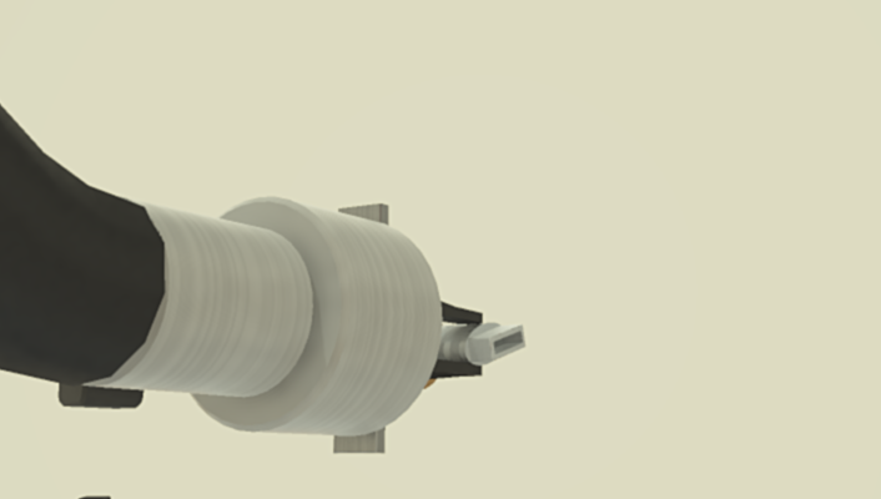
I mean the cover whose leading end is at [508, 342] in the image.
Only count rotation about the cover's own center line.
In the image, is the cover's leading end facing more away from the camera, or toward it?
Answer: toward
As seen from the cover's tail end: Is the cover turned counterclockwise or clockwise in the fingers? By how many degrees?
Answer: 16° clockwise
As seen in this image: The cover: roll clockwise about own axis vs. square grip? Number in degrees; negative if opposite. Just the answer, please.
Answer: -16
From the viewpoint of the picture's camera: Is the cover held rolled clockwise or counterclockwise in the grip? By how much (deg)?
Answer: 16° counterclockwise
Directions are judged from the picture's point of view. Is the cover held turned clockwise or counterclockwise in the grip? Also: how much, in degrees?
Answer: 16° counterclockwise
